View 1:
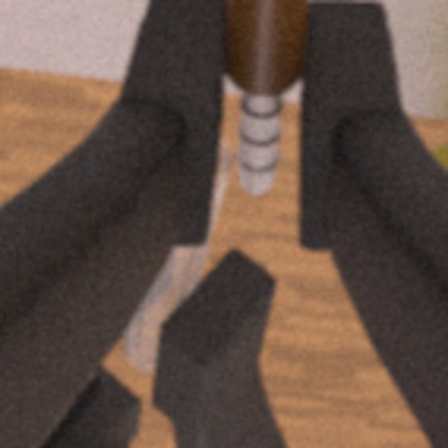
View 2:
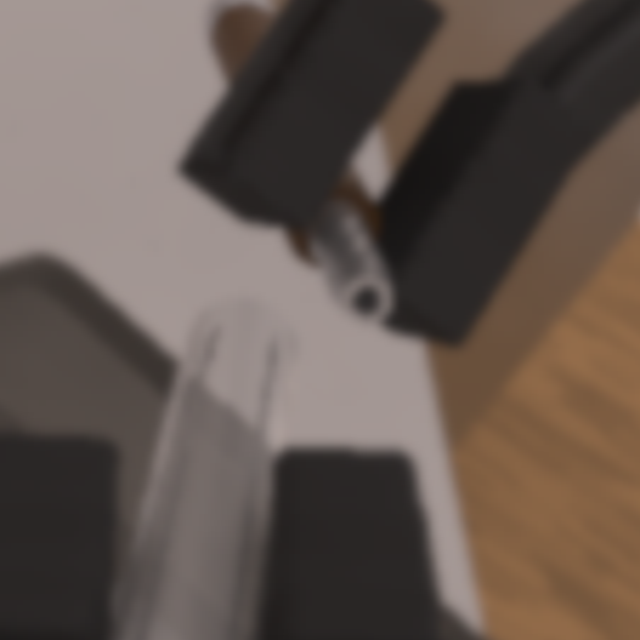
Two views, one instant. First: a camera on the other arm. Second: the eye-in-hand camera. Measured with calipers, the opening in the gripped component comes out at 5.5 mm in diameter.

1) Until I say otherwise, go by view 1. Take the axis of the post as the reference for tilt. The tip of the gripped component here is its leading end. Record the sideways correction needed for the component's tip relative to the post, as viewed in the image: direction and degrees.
Left, 7.1°

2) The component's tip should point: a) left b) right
a

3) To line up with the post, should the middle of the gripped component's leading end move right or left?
right

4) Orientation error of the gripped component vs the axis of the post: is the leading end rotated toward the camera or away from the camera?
toward

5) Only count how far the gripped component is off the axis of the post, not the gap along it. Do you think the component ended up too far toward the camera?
No

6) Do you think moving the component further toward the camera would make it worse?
No

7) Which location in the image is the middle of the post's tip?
(257, 179)

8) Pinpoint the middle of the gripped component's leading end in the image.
(198, 157)

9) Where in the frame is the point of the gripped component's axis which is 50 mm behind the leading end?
(155, 331)

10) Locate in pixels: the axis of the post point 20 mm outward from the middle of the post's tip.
(250, 279)

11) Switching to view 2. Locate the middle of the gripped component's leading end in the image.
(241, 350)

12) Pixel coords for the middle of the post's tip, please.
(367, 301)

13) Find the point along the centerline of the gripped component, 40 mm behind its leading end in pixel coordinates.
(191, 616)

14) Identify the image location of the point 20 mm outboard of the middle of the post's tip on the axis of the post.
(412, 399)

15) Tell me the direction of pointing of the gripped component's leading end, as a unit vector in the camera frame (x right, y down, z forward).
[0.03, -0.24, 0.97]

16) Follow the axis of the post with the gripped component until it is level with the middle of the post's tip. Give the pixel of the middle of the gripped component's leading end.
(233, 321)

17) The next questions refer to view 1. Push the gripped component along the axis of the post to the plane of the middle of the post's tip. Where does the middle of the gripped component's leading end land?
(199, 125)

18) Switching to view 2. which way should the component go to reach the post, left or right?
right

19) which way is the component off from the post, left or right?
left
